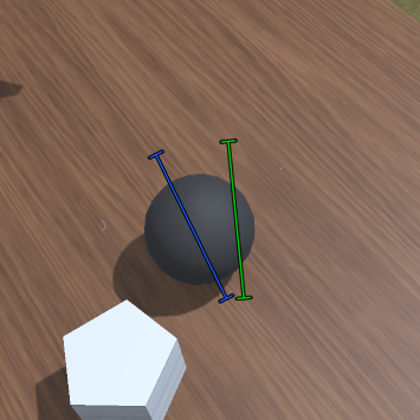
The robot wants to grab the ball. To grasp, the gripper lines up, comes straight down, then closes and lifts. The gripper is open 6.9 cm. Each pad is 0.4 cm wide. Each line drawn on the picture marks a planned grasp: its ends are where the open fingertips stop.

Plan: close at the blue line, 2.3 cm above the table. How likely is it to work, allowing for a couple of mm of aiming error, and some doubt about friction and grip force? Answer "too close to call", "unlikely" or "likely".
likely
